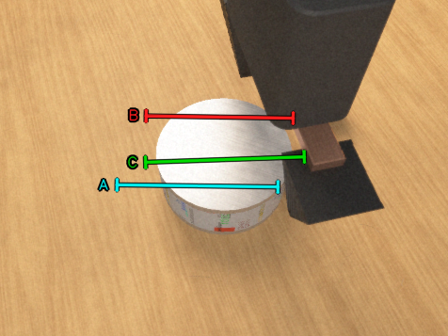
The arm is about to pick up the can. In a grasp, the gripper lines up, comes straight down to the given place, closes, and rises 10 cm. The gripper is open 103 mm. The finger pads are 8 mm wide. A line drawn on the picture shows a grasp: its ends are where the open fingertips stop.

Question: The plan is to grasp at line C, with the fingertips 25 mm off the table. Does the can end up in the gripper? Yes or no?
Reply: Yes
